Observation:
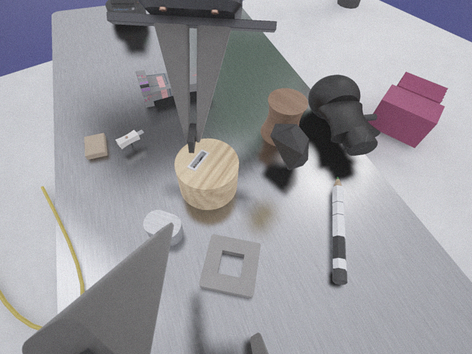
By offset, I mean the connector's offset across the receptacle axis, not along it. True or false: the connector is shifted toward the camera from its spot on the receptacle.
False
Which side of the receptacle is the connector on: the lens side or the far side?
the far side
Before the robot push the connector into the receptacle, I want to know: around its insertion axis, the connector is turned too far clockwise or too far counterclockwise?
Too far counterclockwise
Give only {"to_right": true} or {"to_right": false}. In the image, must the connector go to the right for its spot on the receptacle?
{"to_right": true}
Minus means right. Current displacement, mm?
3.1 mm
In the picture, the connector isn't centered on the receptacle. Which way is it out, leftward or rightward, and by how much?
Leftward, 3.1 mm
